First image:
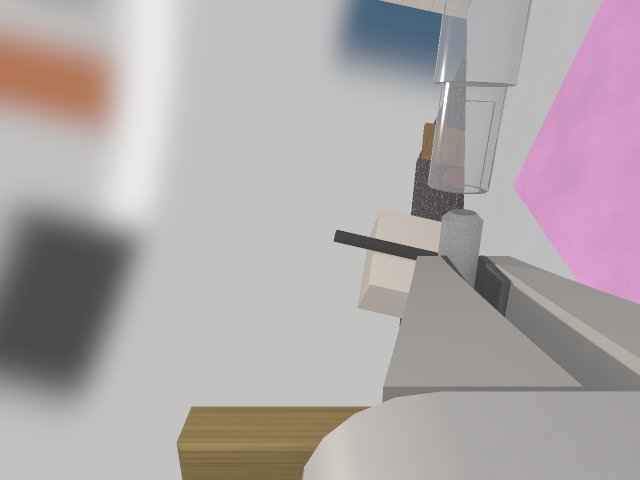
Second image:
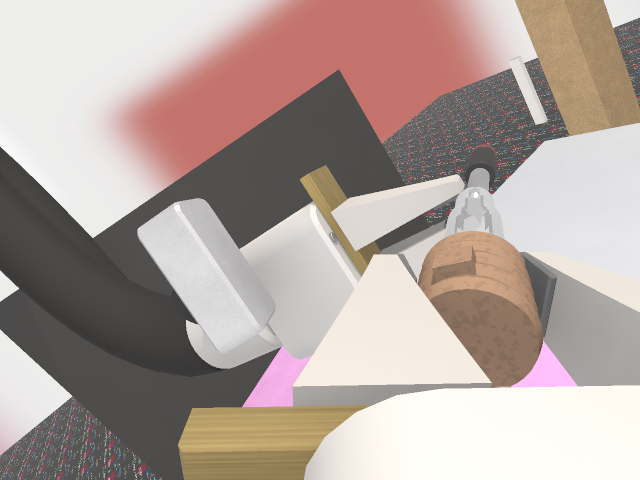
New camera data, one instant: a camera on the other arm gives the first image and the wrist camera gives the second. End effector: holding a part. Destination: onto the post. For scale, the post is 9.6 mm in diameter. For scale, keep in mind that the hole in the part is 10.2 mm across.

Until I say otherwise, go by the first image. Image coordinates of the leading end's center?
(457, 188)
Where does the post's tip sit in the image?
(463, 212)
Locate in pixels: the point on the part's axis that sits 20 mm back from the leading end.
(471, 100)
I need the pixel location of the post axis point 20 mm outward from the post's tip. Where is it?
(473, 126)
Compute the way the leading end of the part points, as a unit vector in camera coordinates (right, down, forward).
[-0.05, 0.95, 0.32]
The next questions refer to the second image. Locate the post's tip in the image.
(474, 205)
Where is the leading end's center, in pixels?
(474, 204)
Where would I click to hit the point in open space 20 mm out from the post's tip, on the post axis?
(472, 219)
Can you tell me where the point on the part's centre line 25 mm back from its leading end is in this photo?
(473, 225)
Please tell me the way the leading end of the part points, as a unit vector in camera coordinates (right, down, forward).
[0.34, -0.37, 0.87]
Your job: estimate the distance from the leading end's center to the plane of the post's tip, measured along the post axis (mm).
5.7
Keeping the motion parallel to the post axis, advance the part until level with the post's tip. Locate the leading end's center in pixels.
(475, 200)
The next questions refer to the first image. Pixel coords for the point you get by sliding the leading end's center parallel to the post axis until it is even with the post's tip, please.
(454, 211)
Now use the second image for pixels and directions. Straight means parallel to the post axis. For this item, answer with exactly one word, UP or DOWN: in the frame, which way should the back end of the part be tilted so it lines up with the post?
UP
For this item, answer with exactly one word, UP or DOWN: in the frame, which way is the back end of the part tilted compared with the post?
DOWN
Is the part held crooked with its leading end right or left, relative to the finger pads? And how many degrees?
20° right
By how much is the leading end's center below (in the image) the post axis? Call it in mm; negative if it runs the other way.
-2.0
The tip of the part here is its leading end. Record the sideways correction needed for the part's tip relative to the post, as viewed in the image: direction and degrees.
Right, 2°
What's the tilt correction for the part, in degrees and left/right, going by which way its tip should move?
2° right
